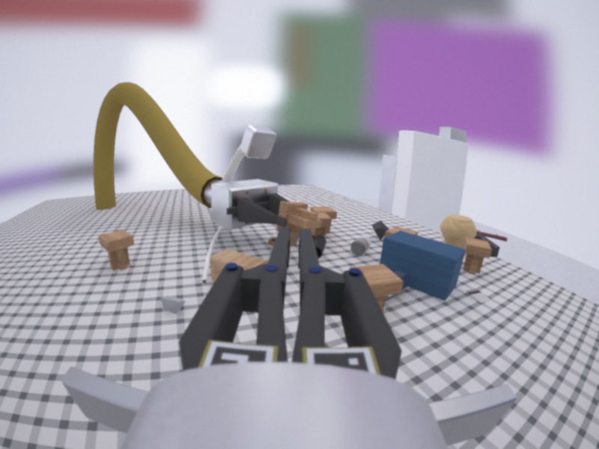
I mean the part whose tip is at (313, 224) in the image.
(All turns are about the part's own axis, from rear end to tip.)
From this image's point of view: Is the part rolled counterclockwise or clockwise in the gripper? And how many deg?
Clockwise, 8°
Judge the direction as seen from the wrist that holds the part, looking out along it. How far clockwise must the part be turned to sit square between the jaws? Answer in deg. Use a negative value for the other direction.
8
